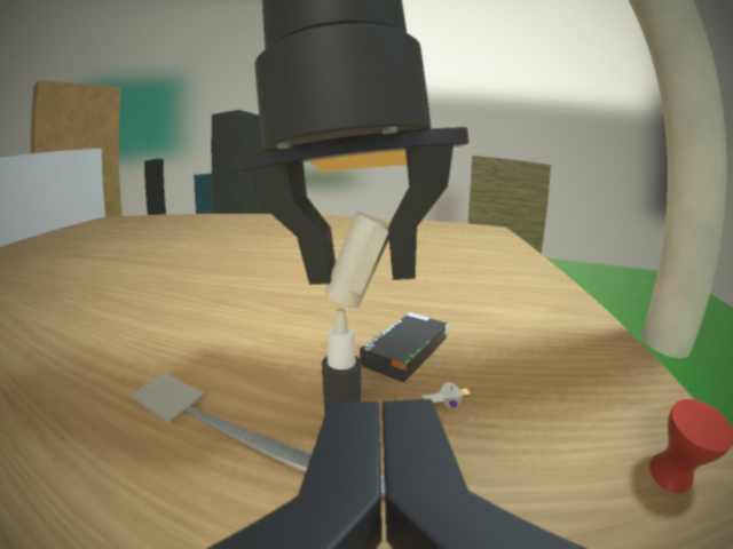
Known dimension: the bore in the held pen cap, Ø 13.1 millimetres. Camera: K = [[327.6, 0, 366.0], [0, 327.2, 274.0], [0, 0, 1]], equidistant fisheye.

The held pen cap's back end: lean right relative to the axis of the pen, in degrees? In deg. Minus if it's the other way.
21
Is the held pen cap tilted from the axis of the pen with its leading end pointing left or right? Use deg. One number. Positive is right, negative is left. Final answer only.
-21
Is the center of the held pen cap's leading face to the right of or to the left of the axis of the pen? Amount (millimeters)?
0.6 mm right
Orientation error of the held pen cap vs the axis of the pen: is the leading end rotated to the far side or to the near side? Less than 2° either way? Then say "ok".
ok
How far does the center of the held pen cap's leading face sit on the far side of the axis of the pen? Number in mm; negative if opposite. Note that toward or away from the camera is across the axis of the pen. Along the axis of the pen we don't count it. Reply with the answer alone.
2.7
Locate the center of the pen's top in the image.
(340, 310)
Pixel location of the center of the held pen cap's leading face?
(342, 298)
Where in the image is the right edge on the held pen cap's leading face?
(359, 304)
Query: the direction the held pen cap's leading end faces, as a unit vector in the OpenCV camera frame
[-0.38, 0.89, 0.26]
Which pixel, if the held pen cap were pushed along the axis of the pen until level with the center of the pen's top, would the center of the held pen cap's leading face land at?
(342, 307)
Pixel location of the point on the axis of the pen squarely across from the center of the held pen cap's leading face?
(340, 300)
